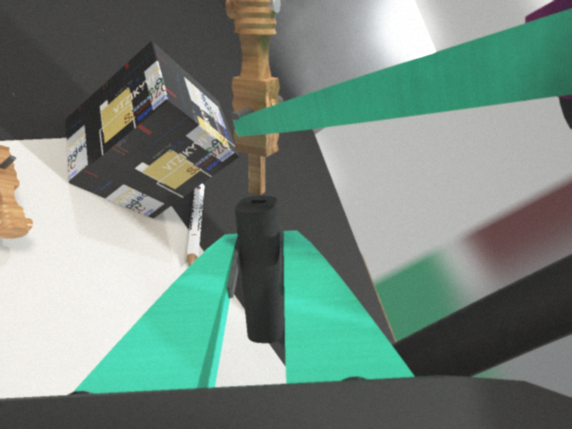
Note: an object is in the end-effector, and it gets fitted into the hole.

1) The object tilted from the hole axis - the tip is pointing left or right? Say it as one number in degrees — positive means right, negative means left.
-3.4
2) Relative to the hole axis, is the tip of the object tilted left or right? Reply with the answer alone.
Left
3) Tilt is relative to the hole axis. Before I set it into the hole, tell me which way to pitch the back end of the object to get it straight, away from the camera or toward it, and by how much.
Away from the camera by 8.9°
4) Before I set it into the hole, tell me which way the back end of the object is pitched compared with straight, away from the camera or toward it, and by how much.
Toward the camera by 8.9°
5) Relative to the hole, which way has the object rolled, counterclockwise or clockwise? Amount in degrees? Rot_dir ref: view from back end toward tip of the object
Unclear from this view: probably between 26.0° clockwise and 7.0° counterclockwise. I'd look again from closer, or from another side.
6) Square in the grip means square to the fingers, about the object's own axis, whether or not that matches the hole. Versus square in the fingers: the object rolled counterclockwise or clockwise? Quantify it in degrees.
Can't tell exactly from this view: probably between 31.0° clockwise and 2.0° counterclockwise. A closer look or another angle would help.
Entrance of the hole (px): [258, 201]
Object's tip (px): [256, 192]
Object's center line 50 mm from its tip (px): [254, 8]
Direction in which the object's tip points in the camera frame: [-0.02, 0.88, 0.48]
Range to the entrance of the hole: 12.0 cm
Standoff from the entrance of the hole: 3.3 mm
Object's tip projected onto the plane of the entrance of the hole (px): [257, 202]
